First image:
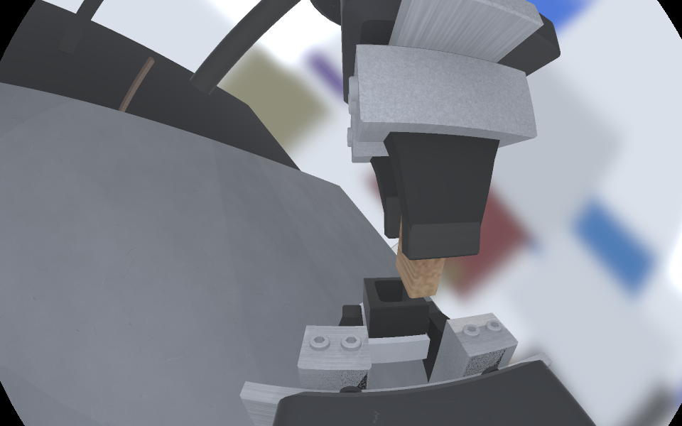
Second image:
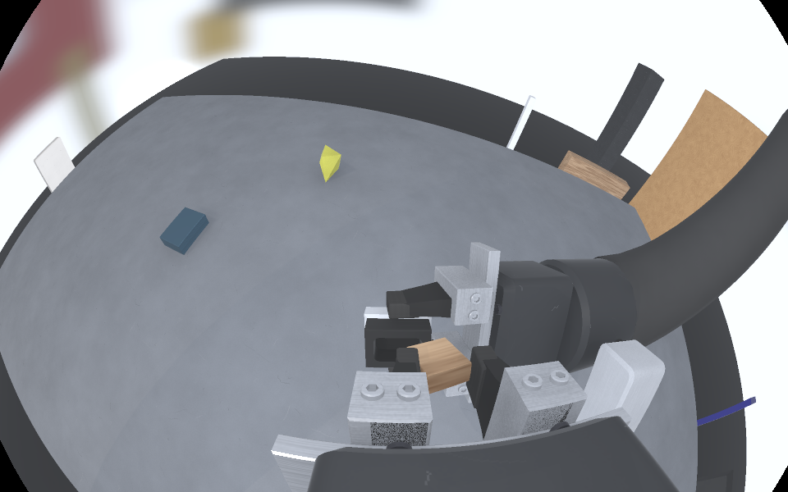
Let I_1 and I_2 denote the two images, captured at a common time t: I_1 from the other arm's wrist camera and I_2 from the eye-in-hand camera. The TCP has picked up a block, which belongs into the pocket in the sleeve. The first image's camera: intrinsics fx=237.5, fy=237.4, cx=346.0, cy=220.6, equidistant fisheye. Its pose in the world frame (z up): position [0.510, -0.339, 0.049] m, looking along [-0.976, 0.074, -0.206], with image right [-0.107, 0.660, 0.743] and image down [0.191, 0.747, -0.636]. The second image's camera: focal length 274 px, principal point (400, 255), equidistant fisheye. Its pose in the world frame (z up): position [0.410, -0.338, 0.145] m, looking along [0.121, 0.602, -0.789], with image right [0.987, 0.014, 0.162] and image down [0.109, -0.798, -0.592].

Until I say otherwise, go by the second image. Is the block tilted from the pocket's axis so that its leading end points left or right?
Left

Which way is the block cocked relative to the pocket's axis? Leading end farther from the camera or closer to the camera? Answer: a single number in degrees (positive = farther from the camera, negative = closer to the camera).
-2

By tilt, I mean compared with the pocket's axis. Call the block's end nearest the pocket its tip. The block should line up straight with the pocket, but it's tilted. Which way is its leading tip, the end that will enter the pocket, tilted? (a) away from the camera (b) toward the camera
b

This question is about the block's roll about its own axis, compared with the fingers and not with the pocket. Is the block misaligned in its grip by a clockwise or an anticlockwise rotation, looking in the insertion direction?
Anticlockwise

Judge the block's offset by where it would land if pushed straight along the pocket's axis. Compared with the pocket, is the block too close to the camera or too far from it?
Too close

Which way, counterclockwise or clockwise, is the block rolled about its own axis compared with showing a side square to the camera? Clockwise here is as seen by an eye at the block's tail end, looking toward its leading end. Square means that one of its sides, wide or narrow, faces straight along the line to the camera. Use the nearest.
Clockwise

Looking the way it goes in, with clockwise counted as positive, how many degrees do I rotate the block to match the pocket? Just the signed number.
+5

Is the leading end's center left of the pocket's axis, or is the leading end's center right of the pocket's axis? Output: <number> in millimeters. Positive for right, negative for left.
12.2
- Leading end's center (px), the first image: (414, 279)
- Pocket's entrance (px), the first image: (392, 289)
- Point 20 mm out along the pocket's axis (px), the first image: (394, 238)
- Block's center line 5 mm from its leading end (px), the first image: (416, 267)
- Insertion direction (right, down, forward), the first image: [0.00, 0.99, 0.11]
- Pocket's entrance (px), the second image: (397, 350)
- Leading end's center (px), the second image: (426, 350)
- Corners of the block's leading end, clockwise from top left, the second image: (405, 346), (445, 336), (445, 354), (406, 365)
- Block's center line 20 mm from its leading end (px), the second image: (449, 377)
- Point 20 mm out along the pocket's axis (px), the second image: (397, 377)
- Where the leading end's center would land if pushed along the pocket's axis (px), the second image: (424, 341)
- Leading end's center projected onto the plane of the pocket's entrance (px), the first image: (412, 302)
